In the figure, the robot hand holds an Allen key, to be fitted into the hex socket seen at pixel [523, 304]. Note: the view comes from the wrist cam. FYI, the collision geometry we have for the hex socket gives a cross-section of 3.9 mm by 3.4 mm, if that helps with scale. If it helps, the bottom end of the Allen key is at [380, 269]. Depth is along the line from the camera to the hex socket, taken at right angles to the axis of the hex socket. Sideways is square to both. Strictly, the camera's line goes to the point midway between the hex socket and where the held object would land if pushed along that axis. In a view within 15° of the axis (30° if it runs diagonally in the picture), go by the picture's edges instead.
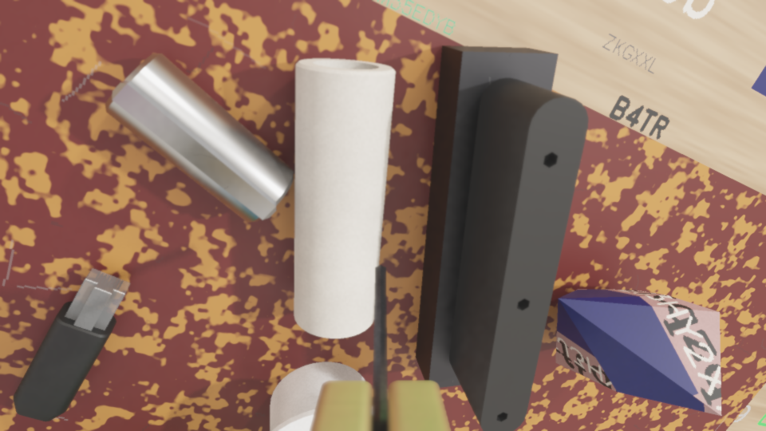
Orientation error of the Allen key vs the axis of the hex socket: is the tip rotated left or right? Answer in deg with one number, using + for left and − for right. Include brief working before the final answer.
Tip at [380, 269]
30 mm back along its center line: [380, 371]
If it were straight, that would be at [413, 350]
The difference has a component of 40.0 px left
At about 5.32 px/mm, that's 40.0 / 5.32 = 7.5 mm
Its back end leans asin(7.5 / 30) = 14° that way, so its tip points right
Final answer: -14
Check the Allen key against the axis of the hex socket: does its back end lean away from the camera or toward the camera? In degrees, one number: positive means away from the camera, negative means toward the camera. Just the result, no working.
2
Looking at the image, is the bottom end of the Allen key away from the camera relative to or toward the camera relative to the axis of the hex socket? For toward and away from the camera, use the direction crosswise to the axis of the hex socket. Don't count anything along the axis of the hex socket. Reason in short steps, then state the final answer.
Tip at [380, 269], hex socket at [523, 304]
Gap along the axis ≈ 0.5 mm
Pushed straight in, it lands at [380, 268]
Its miss has a component of 105.9 px toward the camera
Scale that way ≈ 3.14 px/mm
Offset = 105.9 / 3.14 = 33.7 mm
Final answer: toward
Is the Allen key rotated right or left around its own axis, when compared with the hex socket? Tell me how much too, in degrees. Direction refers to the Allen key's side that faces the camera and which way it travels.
Hard to tell from this view: somewhere between 24° left and 4° right. A closer look or another angle would help.
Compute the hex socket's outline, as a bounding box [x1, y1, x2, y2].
[517, 298, 529, 310]
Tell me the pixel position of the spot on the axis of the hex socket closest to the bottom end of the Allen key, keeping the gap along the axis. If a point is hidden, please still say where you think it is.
[524, 305]
